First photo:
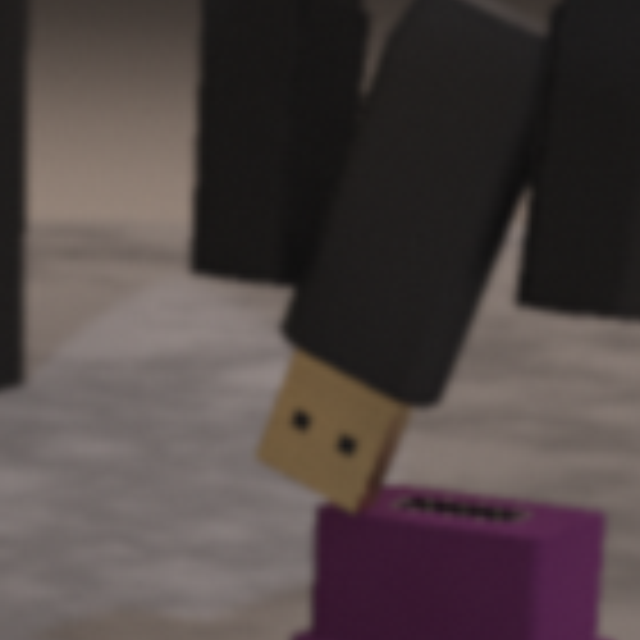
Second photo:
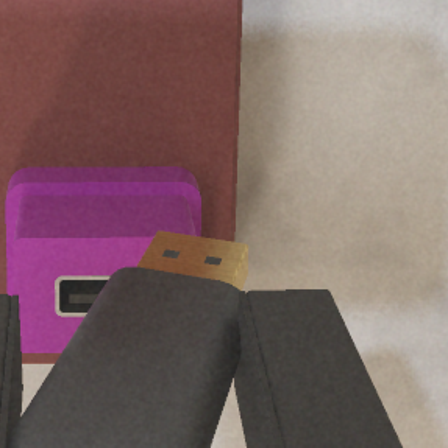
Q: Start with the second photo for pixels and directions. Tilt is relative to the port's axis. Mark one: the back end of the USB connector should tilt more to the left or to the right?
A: right

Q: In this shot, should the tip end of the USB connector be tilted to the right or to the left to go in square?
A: It should be tilted to the left.

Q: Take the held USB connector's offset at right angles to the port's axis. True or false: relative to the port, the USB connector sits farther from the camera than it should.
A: False

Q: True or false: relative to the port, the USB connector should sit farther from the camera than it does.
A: True

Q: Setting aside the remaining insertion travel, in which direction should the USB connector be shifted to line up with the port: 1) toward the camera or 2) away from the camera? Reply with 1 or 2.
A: 2

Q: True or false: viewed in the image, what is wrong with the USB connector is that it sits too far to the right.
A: True

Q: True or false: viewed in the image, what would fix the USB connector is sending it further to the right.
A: False
